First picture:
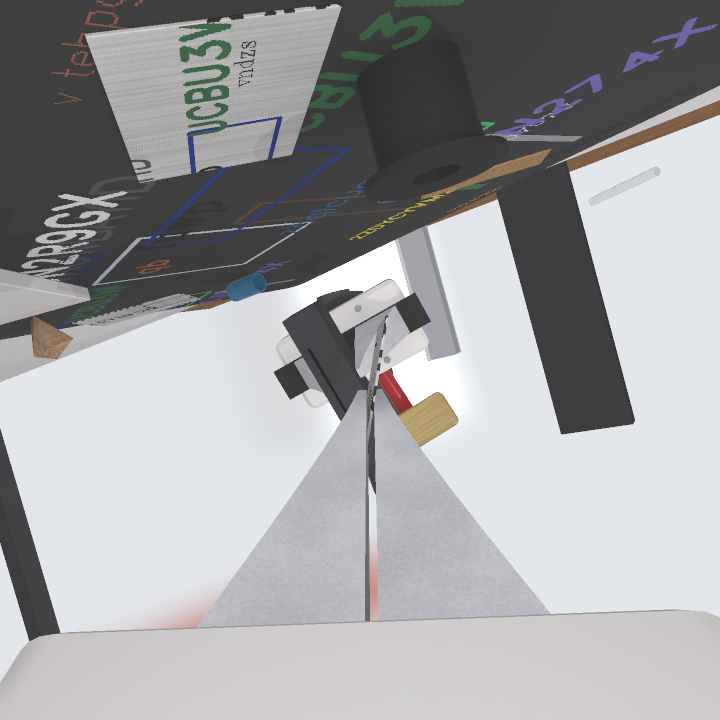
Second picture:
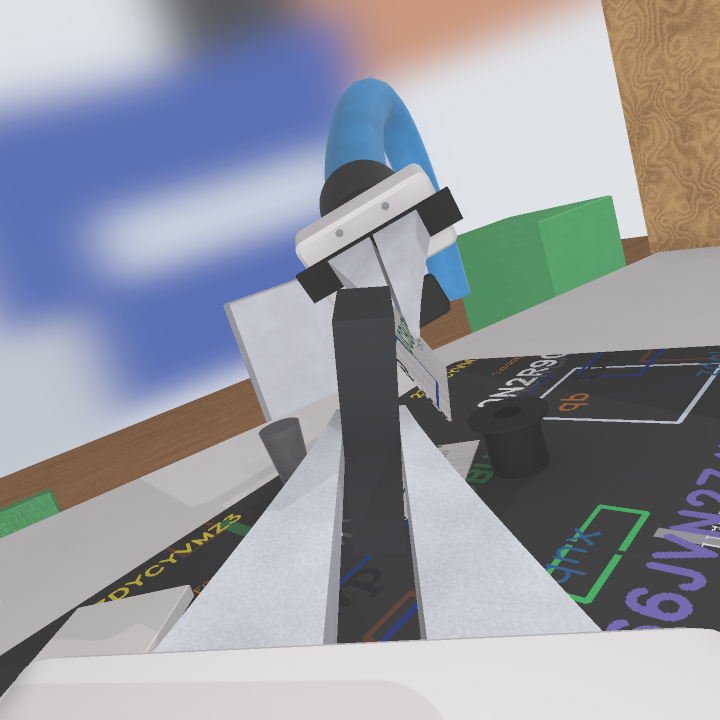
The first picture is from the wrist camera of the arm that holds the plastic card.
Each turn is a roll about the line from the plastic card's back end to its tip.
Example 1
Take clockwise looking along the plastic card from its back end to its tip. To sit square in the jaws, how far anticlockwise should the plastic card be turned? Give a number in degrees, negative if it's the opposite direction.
12
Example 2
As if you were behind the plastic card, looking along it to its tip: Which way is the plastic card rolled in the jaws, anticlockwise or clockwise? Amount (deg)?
12° clockwise
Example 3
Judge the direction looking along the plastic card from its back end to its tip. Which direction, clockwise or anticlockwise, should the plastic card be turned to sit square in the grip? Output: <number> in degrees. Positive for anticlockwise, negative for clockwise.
12
